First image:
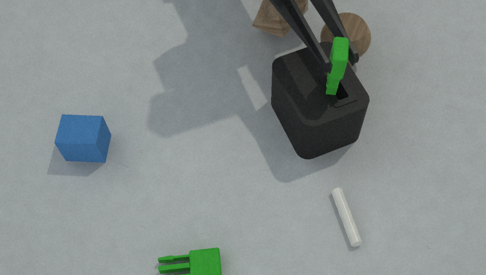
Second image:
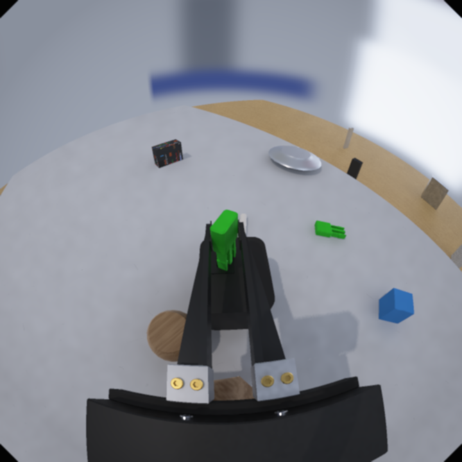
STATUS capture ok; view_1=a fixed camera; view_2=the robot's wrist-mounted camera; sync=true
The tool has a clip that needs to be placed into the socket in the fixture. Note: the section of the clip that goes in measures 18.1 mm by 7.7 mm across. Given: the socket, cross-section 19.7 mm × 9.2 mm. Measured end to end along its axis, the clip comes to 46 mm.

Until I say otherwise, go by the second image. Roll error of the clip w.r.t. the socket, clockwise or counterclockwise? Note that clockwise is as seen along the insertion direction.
Clockwise
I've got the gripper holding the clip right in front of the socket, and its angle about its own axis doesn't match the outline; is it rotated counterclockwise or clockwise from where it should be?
It's rotated 29.2° clockwise from where it should be.
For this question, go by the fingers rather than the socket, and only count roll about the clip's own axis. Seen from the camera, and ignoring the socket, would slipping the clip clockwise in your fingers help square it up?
No
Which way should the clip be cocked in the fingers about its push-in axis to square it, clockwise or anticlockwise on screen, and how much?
anticlockwise, 29.2°
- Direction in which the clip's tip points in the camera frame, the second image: [0.02, 0.69, 0.72]
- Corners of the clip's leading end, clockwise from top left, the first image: (326, 76), (336, 78), (335, 95), (325, 94)
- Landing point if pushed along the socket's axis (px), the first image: (331, 86)
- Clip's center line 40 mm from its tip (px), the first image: (339, 53)
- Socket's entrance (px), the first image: (337, 88)
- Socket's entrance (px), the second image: (222, 257)
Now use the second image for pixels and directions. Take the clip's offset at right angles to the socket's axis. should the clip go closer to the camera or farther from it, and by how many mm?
farther from the camera, 4.1 mm
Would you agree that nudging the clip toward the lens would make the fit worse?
Yes
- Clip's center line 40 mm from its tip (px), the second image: (224, 226)
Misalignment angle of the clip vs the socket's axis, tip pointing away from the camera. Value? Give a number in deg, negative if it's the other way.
-1.2
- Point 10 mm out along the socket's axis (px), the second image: (222, 250)
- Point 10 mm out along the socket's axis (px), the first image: (339, 81)
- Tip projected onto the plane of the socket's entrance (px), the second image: (227, 261)
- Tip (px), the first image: (331, 85)
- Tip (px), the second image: (227, 261)
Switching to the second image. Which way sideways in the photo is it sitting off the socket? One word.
right
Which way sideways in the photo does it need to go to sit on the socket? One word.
left
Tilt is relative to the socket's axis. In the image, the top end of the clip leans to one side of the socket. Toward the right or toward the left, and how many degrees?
Toward the left, 2.4°
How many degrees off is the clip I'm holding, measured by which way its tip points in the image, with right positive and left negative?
2.4°
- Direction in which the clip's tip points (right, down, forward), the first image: [-0.02, 0.50, 0.87]
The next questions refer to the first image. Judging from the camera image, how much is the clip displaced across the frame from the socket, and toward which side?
5.6 mm toward the left
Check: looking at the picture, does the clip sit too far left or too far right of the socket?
Too far left
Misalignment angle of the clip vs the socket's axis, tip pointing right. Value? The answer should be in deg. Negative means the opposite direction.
-2.7
